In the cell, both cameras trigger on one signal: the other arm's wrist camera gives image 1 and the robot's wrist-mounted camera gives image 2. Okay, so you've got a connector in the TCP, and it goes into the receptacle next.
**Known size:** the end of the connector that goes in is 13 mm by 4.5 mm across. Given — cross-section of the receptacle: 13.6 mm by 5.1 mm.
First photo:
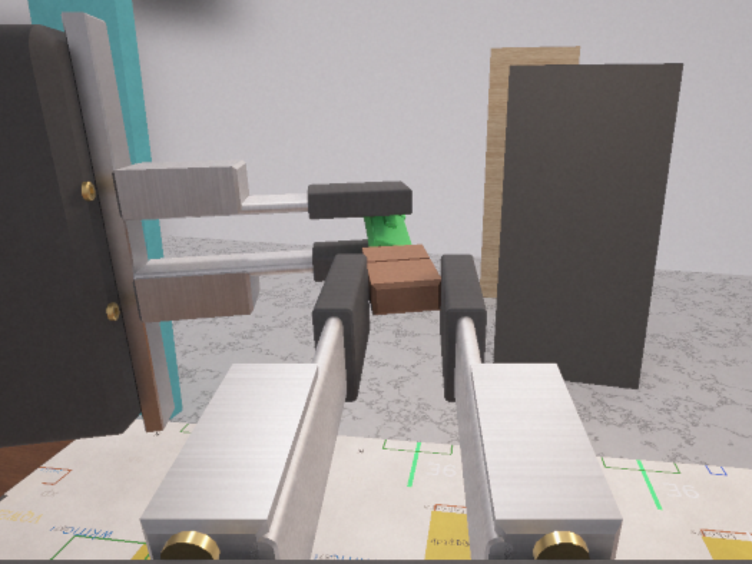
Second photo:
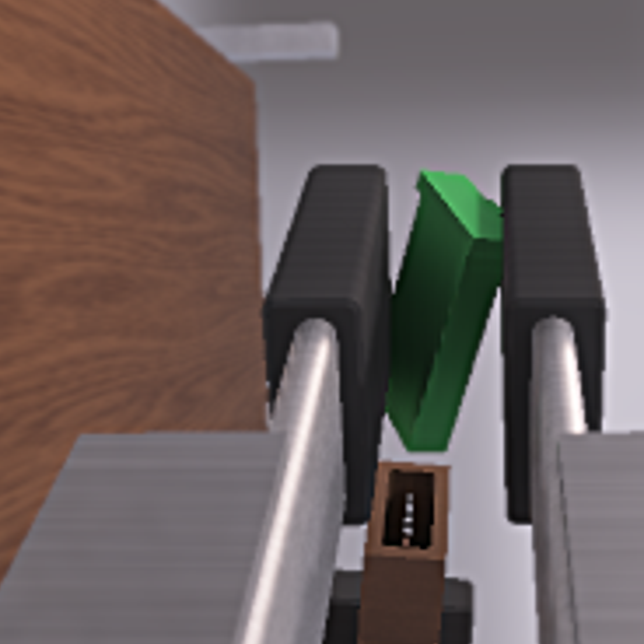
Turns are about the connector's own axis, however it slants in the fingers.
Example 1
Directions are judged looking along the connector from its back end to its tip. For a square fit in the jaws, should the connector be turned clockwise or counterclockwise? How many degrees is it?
23° clockwise

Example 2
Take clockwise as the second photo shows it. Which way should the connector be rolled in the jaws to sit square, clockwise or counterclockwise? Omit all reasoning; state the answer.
clockwise

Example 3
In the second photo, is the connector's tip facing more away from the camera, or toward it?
away

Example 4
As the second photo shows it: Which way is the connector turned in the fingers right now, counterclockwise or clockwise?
counterclockwise
